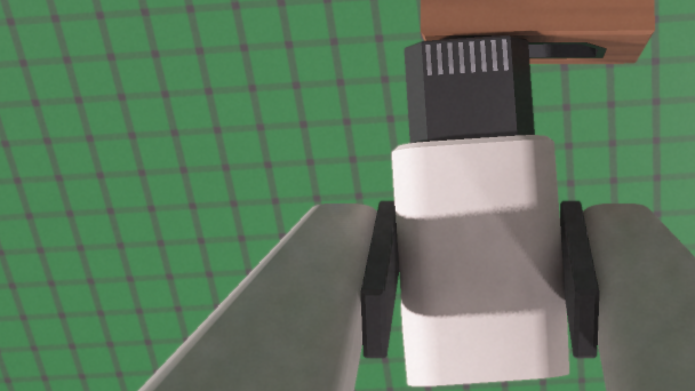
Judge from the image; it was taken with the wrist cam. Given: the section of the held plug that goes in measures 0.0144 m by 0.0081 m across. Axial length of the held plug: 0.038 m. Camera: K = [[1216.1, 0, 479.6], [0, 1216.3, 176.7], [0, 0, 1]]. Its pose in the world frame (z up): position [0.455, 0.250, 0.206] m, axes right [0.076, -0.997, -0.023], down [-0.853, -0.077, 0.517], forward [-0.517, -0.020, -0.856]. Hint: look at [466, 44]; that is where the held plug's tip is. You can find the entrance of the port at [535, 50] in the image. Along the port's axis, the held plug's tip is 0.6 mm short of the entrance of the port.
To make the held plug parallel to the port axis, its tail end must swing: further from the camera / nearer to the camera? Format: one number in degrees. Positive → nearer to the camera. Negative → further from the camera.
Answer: 0
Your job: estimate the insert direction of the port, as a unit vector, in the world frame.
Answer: [0.81, 0.08, -0.58]
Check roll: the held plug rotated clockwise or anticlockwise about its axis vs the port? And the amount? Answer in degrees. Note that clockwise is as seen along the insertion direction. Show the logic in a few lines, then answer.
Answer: Across its tip, its midline runs from [404, 48] to [527, 40]
Matched to the port, that would run from [404, 48] to [528, 39]
So it's rolled about 2° clockwise
Answer: clockwise, 2 degrees
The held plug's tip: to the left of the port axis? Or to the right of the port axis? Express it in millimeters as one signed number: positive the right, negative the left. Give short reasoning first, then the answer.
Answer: Tip at [466, 44], port at [535, 50]
Gap along the axis ≈ 0.6 mm
Pushed straight in, it lands at [466, 38]
Its miss has a component of 69.7 px to the left
Scale that way ≈ 8.4 px/mm
Offset = 69.7 / 8.4 = 8.3 mm
Answer: -8.3
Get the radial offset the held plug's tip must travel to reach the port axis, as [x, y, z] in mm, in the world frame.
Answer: [-3.7, -8.6, -6.3]
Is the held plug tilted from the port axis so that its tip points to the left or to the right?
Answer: left
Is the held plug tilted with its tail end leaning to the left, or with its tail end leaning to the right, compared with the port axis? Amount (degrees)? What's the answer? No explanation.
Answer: right, 4 degrees
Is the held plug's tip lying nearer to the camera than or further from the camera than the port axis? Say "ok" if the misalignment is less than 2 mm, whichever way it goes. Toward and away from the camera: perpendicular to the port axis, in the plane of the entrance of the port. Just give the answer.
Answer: nearer
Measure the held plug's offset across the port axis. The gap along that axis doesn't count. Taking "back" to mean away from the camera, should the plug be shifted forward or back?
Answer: back
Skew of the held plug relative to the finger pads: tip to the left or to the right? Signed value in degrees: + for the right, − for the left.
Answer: -4
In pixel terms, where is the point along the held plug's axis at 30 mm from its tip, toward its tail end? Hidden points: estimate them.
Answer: [483, 303]
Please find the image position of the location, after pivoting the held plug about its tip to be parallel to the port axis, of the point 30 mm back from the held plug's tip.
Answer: [465, 304]
